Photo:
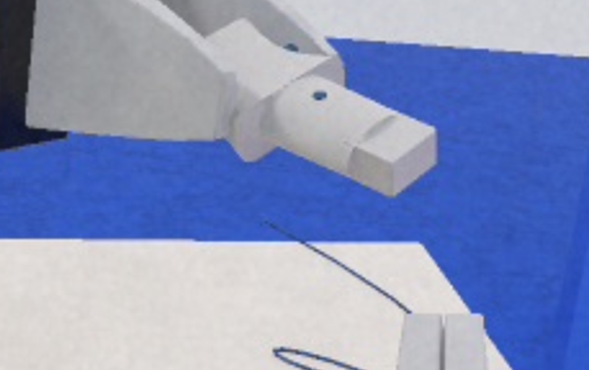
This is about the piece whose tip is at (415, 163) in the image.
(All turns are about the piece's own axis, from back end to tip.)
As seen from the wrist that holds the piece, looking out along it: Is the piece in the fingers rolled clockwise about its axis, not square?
Yes

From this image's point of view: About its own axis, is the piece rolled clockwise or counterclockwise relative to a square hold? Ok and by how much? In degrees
19° counterclockwise

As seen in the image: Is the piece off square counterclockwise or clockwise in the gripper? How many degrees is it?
19° counterclockwise
